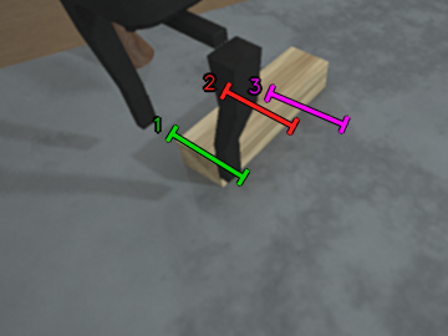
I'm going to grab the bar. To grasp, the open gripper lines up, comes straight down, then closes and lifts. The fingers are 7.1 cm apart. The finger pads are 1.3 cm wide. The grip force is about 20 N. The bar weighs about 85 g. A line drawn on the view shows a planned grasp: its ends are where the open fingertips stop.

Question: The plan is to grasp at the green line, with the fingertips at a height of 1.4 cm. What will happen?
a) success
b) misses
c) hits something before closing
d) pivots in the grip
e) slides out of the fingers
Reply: a
